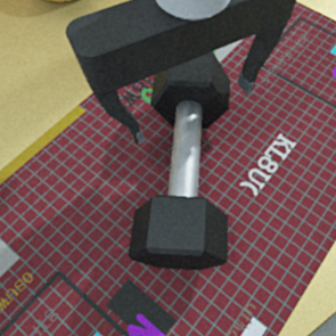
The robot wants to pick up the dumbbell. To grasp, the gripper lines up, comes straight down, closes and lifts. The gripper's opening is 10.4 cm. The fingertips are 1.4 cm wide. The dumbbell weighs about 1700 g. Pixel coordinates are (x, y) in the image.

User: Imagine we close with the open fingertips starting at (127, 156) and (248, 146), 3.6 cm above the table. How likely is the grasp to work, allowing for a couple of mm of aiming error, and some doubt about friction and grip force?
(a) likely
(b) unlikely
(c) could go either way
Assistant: b
